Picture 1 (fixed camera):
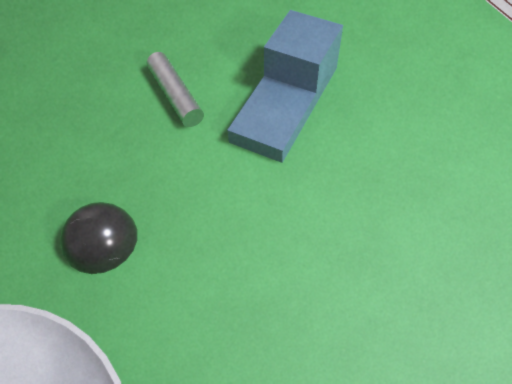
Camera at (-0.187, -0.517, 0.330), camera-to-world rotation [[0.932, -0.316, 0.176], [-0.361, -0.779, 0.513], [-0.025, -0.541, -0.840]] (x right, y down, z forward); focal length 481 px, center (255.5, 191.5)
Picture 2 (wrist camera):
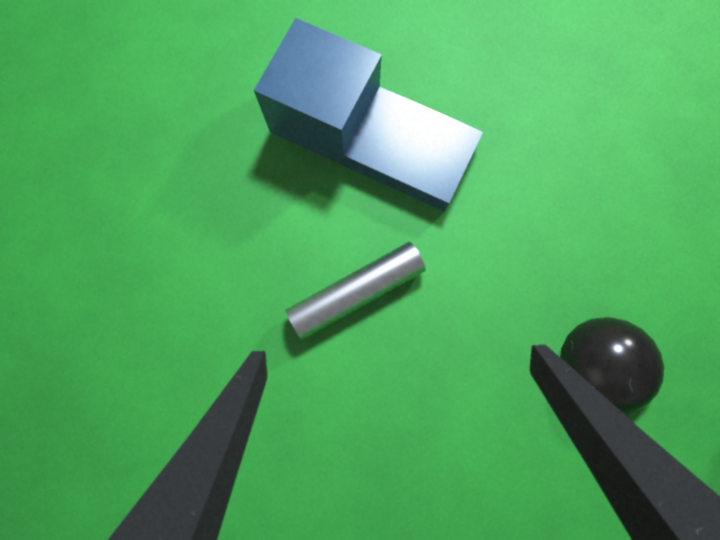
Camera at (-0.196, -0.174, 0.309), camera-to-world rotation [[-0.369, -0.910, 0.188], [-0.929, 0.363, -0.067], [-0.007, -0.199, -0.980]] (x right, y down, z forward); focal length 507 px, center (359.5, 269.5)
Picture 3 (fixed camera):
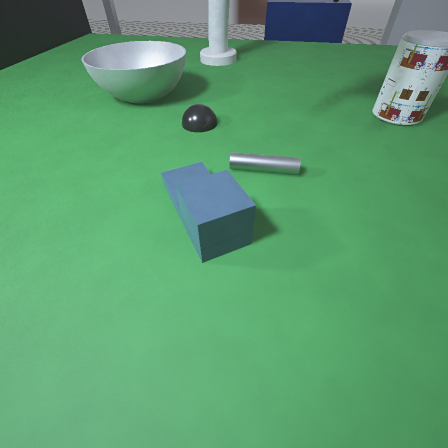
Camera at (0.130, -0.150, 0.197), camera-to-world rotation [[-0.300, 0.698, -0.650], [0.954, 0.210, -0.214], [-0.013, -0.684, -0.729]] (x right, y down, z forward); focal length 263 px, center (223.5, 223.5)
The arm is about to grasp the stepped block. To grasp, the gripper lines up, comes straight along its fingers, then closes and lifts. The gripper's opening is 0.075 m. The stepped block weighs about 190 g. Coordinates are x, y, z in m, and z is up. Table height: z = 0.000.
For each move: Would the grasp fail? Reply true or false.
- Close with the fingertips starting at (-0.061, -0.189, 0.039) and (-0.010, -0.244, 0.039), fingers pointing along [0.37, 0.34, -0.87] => false
